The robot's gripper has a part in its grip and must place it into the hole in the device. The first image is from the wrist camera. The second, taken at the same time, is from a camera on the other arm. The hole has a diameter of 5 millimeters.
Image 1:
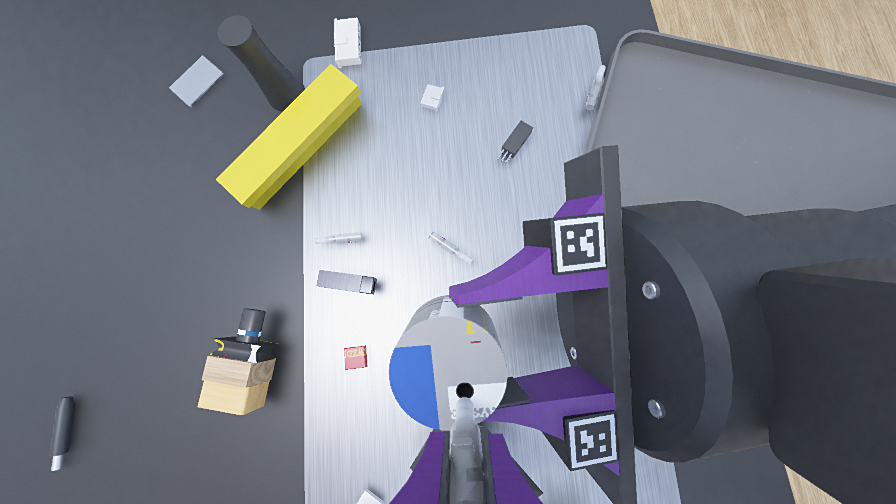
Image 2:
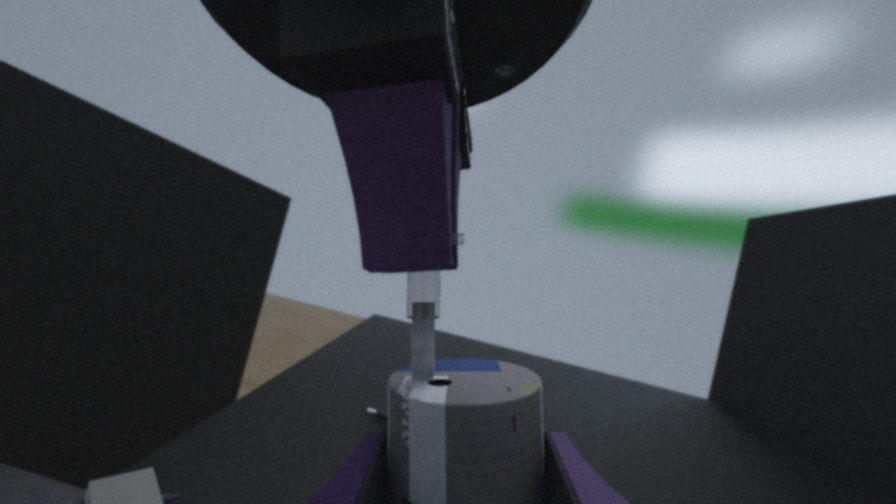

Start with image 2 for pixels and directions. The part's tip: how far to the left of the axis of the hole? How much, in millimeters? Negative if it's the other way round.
3.5
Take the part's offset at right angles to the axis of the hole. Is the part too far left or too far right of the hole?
left
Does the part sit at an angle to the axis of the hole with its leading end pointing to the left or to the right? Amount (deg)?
left, 1°
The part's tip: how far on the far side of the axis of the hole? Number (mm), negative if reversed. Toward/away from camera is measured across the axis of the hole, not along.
0.7
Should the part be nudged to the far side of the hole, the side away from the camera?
No
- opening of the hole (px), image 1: (464, 391)
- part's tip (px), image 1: (464, 405)
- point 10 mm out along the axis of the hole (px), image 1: (465, 411)
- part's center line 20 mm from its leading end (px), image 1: (465, 453)
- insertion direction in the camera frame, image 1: [0.05, -0.09, 0.99]
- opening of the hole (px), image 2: (439, 382)
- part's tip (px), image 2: (422, 377)
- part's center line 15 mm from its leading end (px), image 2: (423, 304)
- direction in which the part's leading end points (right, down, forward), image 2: [-0.01, 1.00, -0.05]
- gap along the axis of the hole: 0.9 mm
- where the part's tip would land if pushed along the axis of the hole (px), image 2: (422, 381)
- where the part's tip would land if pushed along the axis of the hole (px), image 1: (464, 403)
